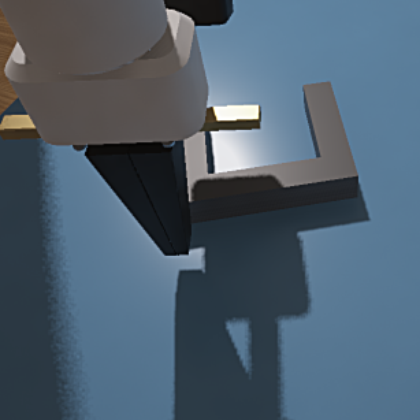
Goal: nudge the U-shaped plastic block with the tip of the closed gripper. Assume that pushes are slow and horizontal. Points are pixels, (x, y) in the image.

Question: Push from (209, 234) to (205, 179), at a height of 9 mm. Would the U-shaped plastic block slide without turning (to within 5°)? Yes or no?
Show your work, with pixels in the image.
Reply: In the image, it goes mostly up.
The center of mass is at (263, 159).
The push's line passes left of the center of mass.
Pushing up, left of the center of mass, turns it clockwise.
Answer: No
